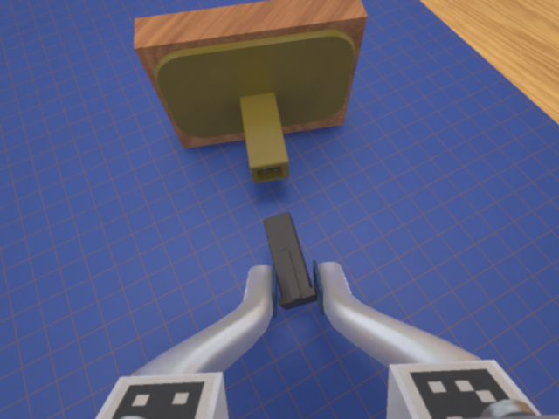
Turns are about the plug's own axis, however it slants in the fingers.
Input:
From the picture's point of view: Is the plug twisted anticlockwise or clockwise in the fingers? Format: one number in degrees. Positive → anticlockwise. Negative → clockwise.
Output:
12.1
